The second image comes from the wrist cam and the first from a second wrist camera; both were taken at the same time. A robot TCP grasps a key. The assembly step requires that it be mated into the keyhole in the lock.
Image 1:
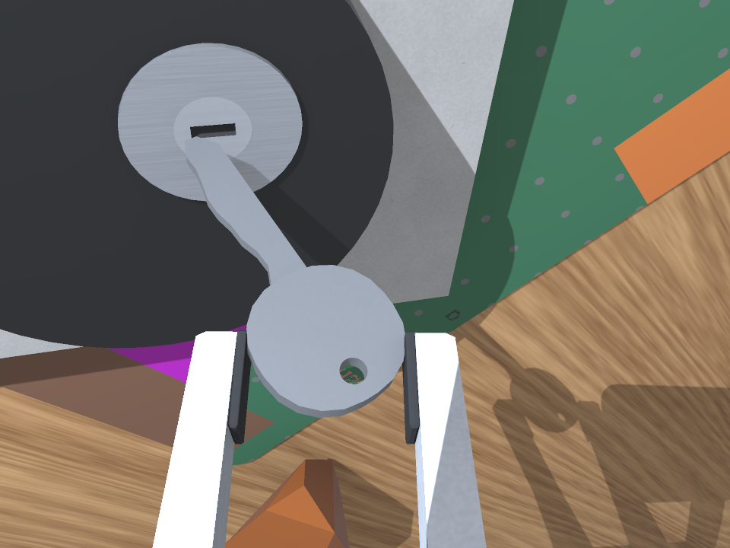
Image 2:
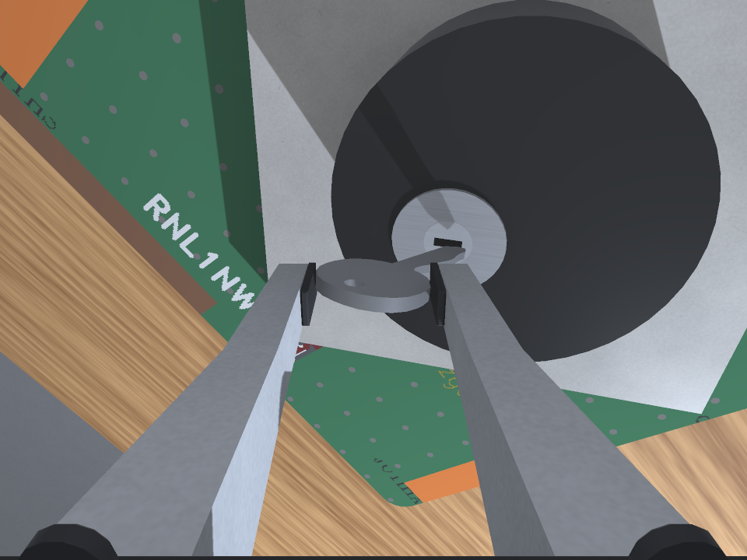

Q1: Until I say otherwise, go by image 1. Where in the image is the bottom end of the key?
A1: (190, 142)

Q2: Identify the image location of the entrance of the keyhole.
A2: (213, 130)

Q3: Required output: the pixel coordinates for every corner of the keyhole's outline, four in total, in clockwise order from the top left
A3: (189, 126), (235, 123), (236, 135), (191, 138)

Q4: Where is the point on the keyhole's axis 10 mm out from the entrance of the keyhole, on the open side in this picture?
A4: (218, 166)

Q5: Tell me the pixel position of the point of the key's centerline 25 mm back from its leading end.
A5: (269, 255)

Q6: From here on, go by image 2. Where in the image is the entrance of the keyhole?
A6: (447, 243)

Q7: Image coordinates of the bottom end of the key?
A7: (461, 251)

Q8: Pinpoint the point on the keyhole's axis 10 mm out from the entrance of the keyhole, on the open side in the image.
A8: (443, 262)

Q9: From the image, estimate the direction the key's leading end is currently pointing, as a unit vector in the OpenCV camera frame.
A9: [0.56, -0.20, 0.80]

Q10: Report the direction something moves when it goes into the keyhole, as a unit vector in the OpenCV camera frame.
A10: [0.22, -0.53, 0.82]

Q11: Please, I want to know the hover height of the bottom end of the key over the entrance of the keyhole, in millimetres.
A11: 3.0

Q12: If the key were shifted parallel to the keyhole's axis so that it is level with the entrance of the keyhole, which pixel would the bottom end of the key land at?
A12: (462, 245)

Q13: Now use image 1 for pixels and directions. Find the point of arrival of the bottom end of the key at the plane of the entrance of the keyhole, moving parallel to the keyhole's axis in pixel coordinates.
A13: (189, 132)

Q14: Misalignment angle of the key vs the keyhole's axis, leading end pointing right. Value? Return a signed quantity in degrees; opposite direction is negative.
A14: -22

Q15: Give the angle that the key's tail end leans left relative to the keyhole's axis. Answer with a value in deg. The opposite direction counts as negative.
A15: -22

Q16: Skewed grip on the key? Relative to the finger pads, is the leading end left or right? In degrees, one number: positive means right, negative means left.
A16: -34

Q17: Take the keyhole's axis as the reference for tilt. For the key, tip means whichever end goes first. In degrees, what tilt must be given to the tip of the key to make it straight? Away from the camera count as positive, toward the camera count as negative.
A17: +16°

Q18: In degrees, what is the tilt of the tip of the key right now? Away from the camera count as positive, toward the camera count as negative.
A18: -16°

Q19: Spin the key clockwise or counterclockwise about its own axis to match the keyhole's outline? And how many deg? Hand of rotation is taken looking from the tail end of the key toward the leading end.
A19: 1° clockwise

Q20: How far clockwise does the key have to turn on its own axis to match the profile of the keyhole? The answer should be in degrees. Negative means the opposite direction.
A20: 1

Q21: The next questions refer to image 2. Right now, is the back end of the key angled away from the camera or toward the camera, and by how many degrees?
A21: Toward the camera, 15 degrees
